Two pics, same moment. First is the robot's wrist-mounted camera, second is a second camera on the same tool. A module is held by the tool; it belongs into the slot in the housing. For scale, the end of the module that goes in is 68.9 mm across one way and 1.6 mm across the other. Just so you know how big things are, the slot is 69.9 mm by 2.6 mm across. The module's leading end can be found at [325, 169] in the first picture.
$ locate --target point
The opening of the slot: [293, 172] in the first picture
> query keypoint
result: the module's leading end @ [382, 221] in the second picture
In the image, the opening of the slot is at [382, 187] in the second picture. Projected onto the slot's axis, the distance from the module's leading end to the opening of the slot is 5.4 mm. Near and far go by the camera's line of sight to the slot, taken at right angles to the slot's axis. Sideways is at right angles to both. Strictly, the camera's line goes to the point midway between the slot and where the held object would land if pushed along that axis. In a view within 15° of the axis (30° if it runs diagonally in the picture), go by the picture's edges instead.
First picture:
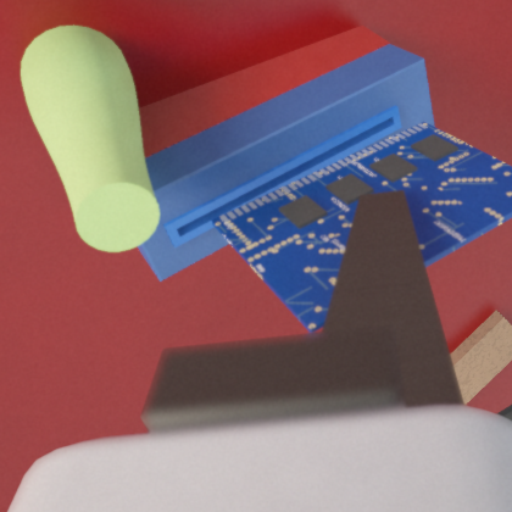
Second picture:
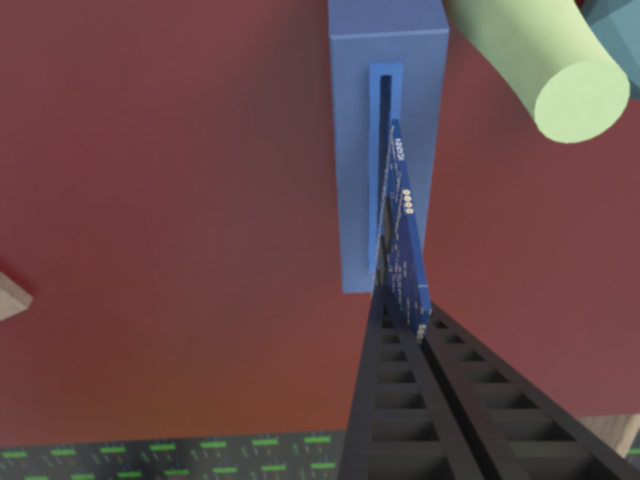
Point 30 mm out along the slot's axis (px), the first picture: [350, 219]
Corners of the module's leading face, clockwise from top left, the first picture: [215, 217], [419, 122], [420, 127], [217, 222]
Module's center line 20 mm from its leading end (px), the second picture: [389, 279]
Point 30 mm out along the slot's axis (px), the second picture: [391, 276]
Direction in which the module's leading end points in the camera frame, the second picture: [-0.02, -0.76, 0.65]
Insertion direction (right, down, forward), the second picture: [0.00, -0.76, 0.65]
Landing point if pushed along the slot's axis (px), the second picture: [380, 206]
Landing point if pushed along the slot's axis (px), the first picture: [316, 162]

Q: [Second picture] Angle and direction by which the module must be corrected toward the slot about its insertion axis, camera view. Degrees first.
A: 3.5° counterclockwise

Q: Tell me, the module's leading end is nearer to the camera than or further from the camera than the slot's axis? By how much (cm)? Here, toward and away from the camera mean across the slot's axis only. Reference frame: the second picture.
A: Further, 0.7 cm

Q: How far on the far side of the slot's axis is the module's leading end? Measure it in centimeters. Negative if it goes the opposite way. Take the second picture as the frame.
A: 0.7

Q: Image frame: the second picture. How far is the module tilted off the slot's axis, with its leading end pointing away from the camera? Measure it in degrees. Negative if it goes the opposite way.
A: -0.2

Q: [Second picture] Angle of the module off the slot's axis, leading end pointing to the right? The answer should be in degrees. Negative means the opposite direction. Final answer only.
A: -0.9

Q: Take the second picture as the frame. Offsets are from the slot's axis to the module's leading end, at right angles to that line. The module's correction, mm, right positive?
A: 1 mm

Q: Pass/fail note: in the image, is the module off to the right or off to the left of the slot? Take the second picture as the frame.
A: Off to the left

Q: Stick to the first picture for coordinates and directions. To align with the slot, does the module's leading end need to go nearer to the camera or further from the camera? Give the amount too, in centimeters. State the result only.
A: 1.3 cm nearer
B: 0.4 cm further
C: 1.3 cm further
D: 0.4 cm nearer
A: D

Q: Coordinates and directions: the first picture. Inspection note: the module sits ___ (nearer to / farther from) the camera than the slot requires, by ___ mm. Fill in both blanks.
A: Farther from, 4 mm

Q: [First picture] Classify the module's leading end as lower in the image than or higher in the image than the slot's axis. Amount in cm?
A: Higher, 0.6 cm

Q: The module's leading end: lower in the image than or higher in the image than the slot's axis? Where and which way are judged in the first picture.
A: Higher
